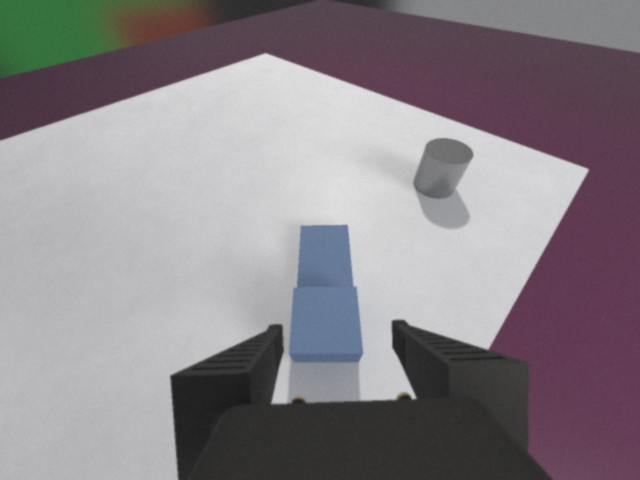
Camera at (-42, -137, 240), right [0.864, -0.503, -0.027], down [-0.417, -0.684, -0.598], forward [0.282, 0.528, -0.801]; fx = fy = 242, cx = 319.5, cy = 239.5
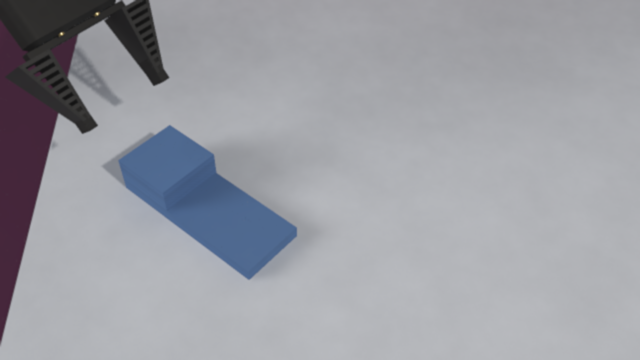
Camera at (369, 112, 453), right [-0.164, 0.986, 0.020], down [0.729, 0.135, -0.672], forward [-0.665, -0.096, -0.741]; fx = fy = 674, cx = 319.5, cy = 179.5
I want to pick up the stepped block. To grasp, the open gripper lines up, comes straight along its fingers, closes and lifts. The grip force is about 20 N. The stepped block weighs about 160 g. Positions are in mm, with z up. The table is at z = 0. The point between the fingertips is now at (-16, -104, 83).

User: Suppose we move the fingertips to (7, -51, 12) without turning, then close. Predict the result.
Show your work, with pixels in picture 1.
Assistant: Open fingertips: (292, 298) and (359, 296)
Their height above the table: 12 mm
Way in: clear.
The fingers overlap it by 38 mm from their tips.
Width at the pads: 57 mm
Once gripped, the pads press on it head-on.
Weight: about 160 g
Center of mass: (325, 297)
The pads can hold that.
Answer: It's held firmly, and lifts cleanly.

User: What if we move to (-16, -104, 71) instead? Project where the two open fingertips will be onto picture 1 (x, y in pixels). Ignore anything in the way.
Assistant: (286, 343) and (387, 339)

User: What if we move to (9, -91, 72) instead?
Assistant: (310, 308) and (404, 304)

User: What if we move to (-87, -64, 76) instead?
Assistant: (159, 344) and (262, 341)

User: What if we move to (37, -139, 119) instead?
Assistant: (401, 326) and (540, 321)
